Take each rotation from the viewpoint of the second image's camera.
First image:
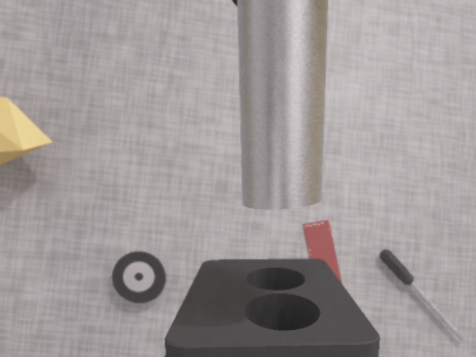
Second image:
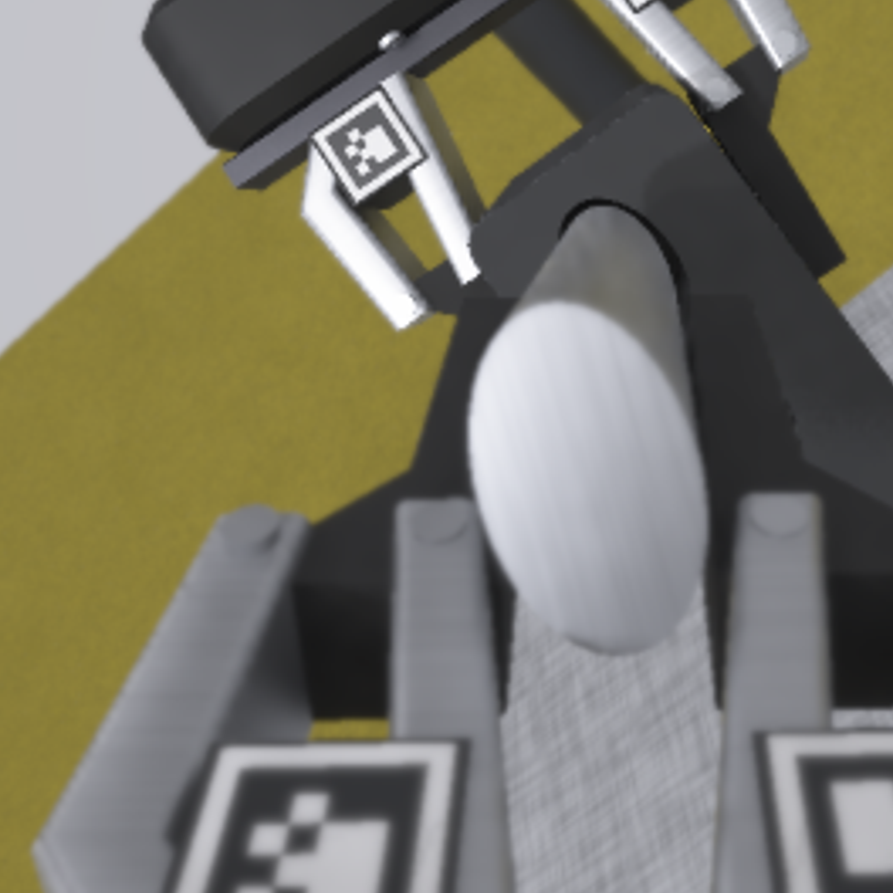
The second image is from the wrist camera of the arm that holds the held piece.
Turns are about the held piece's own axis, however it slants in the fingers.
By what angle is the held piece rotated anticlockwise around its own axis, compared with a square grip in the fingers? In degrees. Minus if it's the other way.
15
